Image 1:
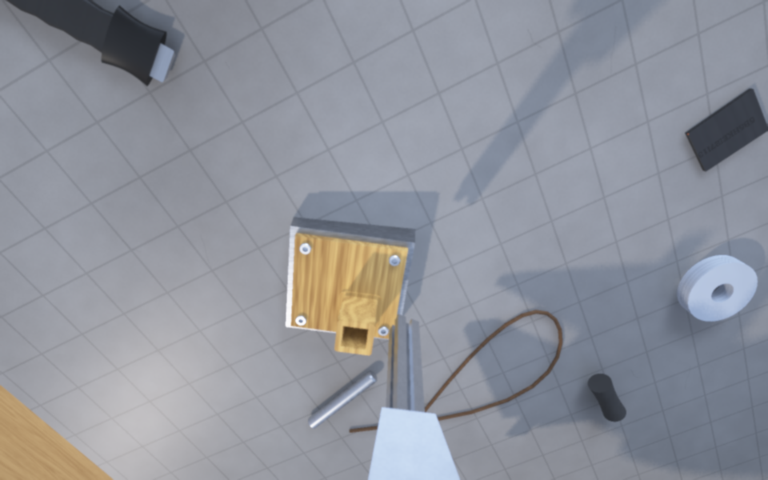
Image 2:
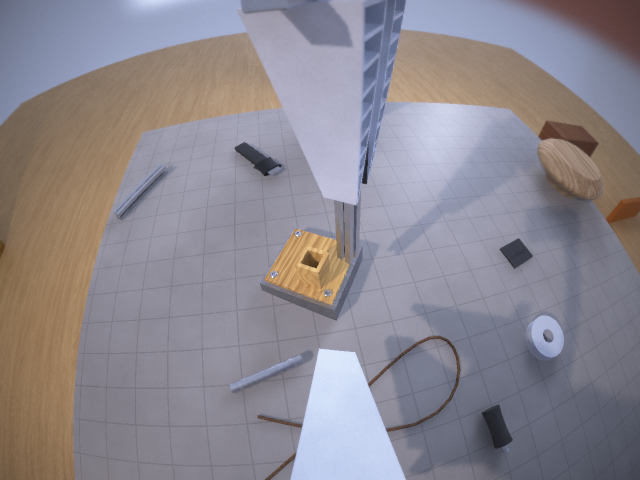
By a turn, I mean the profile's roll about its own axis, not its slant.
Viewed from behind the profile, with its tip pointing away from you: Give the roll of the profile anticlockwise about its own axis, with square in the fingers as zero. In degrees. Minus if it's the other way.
-16
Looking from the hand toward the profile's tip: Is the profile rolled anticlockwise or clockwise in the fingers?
clockwise
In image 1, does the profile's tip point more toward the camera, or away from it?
away
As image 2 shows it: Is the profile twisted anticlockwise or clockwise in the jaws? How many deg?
16° clockwise
